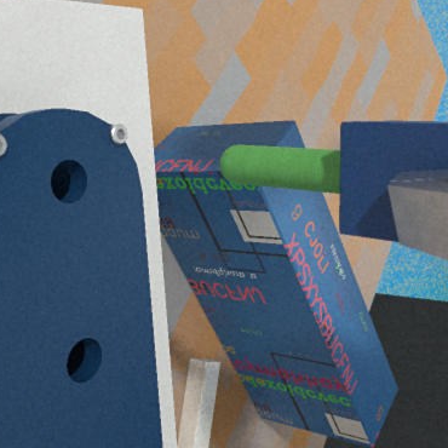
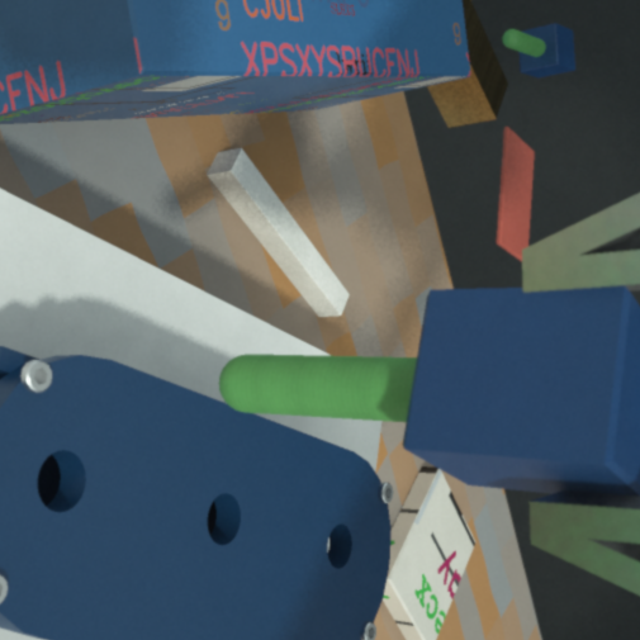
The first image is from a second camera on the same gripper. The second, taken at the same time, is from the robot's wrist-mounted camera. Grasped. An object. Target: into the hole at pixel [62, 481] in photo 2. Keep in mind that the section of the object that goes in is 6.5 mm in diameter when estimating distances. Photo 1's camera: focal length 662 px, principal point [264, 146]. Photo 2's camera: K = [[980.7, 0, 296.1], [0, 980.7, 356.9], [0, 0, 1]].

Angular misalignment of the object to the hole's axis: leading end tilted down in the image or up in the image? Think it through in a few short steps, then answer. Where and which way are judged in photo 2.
Leading end at [225, 382]
30 mm back along its center line: [473, 392]
If it were straight, that would be at [466, 379]
The difference has a component of 12.4 px down in the image
At about 10.45 px/mm, that's 12.4 / 10.45 = 1.2 mm
Its rear end leans asin(1.2 / 30) = 2° that way, so its leading end points up in the image
Final answer: up
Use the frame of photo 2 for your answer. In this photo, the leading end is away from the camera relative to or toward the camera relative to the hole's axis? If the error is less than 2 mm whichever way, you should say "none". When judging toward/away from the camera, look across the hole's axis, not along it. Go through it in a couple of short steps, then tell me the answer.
Photo 2: leading end at [225, 382], hole at [62, 481]
Photo 1: leading end at [224, 163], hole at [69, 181]
Let g be the gap along the axis, d the offset away from photo 2's camera, and s the offset downward in photo 2
s ≈ -12.4 mm
In photo 2 it looks 16.7 mm out along the axis: 0.65 g + 0.76 d + 0.06 s = 16.7
In photo 1 it looks -3.4 mm across the axis (down is positive): 0.95 d + 0.32 s = -3.4
Solving: g = 26.1 mm, d = 0.6 mm
Final answer: none
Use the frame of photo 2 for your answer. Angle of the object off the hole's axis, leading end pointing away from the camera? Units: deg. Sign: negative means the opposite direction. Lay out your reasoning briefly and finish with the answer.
If it were straight, the object would be seen about 49° from end-on
It's seen about 53° from end-on
Its rear end leans 53 - 49 = 4° away from the camera, so its leading end points toward the camera
Final answer: -4
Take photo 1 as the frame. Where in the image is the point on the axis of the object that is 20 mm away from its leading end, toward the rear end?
[324, 170]
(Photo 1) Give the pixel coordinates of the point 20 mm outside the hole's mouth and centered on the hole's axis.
[147, 182]
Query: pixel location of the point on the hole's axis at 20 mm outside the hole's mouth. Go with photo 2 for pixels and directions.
[177, 489]
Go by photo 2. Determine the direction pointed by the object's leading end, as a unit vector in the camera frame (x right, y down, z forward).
[-0.84, -0.02, 0.55]
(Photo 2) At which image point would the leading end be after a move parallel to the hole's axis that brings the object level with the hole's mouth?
[70, 384]
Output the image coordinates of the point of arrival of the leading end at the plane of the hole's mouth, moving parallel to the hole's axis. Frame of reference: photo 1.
[121, 164]
